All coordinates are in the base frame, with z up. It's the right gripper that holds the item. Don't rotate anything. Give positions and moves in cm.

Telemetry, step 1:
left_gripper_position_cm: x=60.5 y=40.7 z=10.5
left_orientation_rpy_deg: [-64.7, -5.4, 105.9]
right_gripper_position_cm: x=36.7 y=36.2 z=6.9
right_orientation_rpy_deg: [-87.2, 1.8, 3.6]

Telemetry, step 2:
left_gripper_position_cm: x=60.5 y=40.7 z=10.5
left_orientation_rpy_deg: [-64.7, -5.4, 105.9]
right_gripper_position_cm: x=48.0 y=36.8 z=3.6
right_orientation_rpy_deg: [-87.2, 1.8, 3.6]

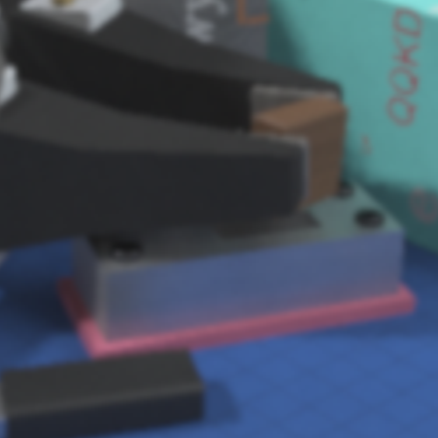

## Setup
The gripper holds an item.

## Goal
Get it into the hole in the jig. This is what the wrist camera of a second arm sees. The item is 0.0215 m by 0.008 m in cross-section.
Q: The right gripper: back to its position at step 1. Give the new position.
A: x=36.7 y=36.2 z=6.9
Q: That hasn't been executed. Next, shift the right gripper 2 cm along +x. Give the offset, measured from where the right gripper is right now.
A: x=2.0 y=0.0 z=0.0
